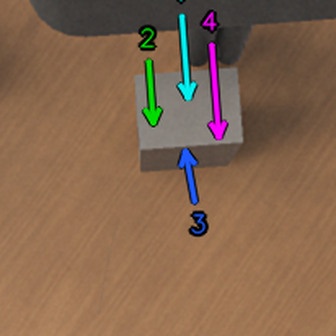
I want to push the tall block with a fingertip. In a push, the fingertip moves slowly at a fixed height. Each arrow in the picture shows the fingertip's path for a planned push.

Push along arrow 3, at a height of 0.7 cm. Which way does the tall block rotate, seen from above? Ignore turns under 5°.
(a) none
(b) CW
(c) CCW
a
